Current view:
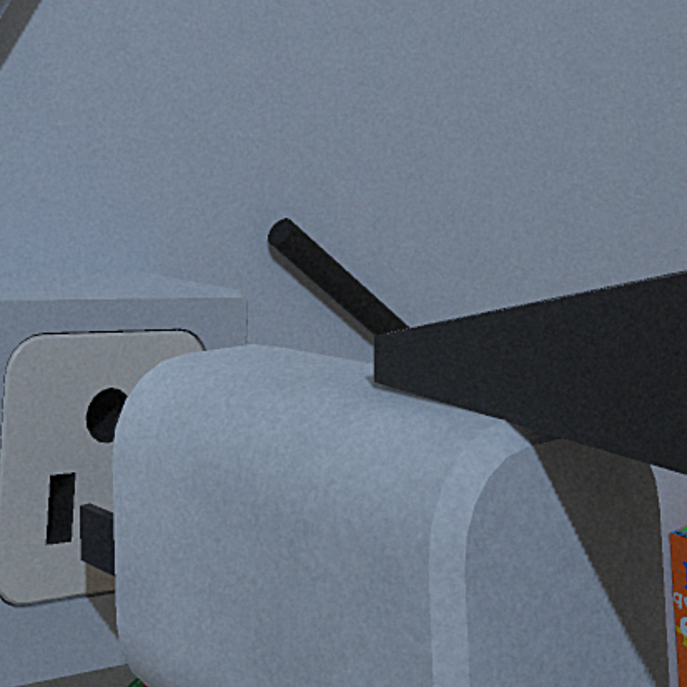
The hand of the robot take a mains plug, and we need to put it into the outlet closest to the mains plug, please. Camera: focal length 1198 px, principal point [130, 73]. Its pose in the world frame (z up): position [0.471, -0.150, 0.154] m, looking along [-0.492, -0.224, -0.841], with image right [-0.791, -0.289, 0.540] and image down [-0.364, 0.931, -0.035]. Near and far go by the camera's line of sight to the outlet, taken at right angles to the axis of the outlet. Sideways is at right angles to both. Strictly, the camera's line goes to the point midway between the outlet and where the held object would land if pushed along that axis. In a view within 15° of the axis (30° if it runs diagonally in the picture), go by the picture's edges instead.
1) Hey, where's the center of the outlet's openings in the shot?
[106, 462]
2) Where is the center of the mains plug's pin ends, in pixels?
[126, 477]
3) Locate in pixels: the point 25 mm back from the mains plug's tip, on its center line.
[260, 526]
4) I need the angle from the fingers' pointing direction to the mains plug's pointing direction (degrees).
10 degrees
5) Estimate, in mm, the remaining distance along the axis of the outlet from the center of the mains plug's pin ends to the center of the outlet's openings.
7.0 mm
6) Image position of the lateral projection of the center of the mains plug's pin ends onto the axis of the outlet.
[136, 475]
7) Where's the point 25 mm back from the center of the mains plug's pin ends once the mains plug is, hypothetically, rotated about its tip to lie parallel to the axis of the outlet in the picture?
[255, 536]
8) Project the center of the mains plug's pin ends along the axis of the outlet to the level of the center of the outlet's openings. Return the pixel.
[97, 463]
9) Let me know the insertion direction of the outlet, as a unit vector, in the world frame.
[0.00, 0.00, -1.00]
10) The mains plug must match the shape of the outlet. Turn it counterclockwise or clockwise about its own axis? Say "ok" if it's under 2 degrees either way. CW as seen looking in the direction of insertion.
clockwise
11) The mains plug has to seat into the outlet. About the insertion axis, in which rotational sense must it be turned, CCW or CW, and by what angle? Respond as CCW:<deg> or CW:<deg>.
CW:4
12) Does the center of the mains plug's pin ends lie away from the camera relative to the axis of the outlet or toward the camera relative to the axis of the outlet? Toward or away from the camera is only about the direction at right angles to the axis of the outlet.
toward
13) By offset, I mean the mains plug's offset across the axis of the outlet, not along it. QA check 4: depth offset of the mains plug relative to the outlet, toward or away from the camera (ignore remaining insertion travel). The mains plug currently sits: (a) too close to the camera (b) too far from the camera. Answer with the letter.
a
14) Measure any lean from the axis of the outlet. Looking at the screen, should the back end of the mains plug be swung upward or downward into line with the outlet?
downward
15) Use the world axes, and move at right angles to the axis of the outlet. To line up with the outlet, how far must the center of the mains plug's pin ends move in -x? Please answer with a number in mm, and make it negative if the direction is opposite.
+1.3
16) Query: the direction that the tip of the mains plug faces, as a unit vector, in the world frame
[0.01, 0.04, -1.00]
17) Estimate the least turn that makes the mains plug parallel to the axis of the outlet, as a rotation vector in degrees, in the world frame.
[-3, 1, 0]
